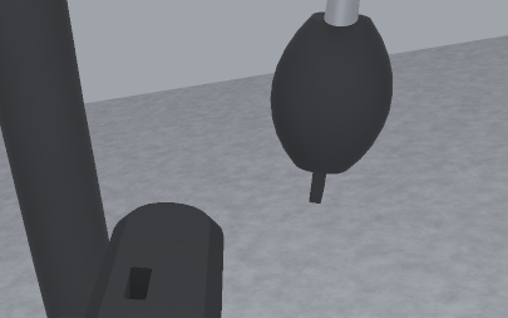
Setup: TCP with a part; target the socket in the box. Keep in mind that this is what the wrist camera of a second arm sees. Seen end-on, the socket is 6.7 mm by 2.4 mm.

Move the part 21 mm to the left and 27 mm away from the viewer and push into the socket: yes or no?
No. That move goes the wrong way. Turn the part 11° anticlockwise, as seen from its tail end. Shift the part 21 mm to the left and 27 mm toward the viewer. Then push it straight in.
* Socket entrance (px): (138, 282)
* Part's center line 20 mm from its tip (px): (336, 52)
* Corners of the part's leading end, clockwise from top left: (313, 186), (324, 187), (320, 204), (308, 202)
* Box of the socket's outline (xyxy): [123, 266, 152, 300]
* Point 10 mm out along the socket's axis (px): (139, 200)
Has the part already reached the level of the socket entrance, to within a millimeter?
Yes
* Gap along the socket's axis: 0 mm
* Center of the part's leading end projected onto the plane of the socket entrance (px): (316, 197)
